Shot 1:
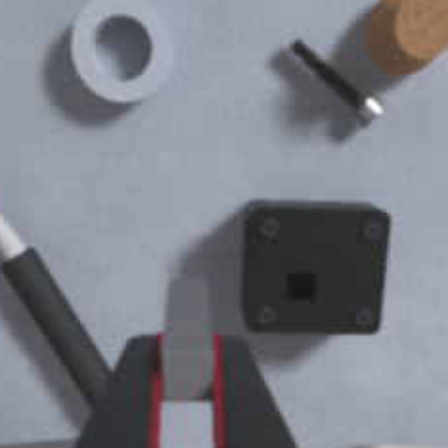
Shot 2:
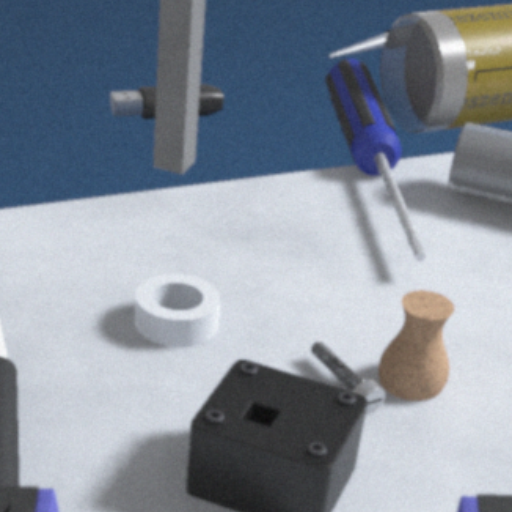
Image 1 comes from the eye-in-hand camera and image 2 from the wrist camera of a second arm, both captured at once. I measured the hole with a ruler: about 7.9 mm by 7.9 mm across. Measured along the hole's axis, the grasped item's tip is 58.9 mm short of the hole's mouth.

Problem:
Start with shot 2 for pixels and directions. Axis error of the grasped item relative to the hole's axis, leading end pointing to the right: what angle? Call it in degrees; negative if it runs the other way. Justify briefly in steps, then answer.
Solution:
Leading end at (174, 165)
30 mm back along its center line: (180, 43)
If it were straight, that would be at (180, 43)
The difference has a component of 0.0 px to the left
At about 4.39 px/mm, that's 0.0 / 4.39 = 0.0 mm
Its tail end leans asin(0.0 / 30) = 0° that way
Answer: 0
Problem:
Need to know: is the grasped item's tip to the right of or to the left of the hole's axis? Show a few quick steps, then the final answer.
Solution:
Leading end at (174, 165), hole at (261, 413)
Gap along the axis ≈ 58.9 mm
Pushed straight in, it lands at (163, 362)
Its miss has a component of 101.1 px to the left
Scale that way ≈ 3.69 px/mm
Offset = 101.1 / 3.69 = 27.4 mm
Answer: Left
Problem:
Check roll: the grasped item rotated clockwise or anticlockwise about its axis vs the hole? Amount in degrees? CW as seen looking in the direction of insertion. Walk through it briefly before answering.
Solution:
Across its leading end, its midline runs from (159, 161) to (188, 168)
Matched to the hole, that would run from (160, 161) to (188, 169)
So it's rolled about 1° anticlockwise
Answer: Anticlockwise, 1°
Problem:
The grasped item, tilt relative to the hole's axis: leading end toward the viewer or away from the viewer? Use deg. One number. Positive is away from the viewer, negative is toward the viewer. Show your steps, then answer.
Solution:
Leading end at (174, 165)
30 mm back along its center line: (180, 43)
If it were straight, that would be at (180, 43)
The difference has a component of 0.0 px toward the viewer
At about 1.69 px/mm, that's 0.0 / 1.69 = 0.0 mm
Its tail end leans asin(0.0 / 30) = 0° that way
Answer: 0
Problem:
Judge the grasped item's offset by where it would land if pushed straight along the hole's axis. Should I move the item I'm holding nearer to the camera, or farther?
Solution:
I should move it nearer.
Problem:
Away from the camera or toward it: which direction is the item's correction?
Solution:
Toward the camera.
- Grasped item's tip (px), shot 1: (187, 296)
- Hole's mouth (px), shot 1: (300, 287)
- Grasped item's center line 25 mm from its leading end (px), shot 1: (187, 322)
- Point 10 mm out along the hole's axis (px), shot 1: (305, 294)
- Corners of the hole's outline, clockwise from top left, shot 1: (287, 273), (315, 273), (313, 301), (286, 300)
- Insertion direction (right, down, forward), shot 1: [-0.03, -0.37, 0.93]
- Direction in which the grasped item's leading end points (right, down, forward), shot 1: [-0.03, -0.37, 0.93]
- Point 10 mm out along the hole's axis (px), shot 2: (264, 383)
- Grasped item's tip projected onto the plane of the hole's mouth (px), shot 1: (187, 254)
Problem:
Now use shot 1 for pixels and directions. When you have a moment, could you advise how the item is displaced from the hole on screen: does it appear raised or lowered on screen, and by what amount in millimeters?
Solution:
Raised, 9.4 mm
